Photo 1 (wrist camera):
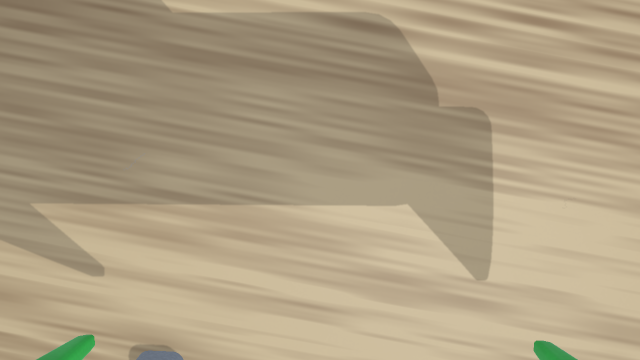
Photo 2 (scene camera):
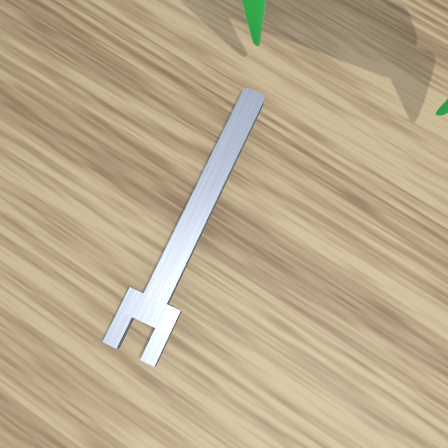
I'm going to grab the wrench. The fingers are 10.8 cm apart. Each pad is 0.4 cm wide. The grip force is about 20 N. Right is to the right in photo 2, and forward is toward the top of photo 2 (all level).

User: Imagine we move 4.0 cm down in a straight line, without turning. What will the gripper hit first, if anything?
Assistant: The table
